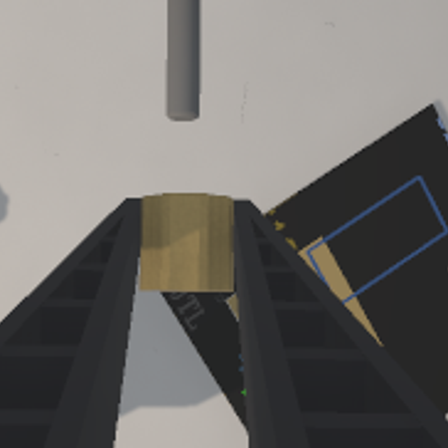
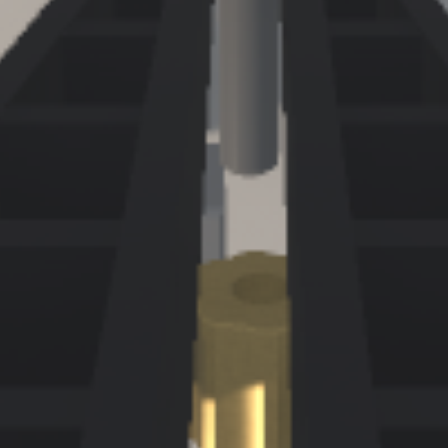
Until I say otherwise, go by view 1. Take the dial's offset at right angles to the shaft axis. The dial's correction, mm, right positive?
-1.1 mm
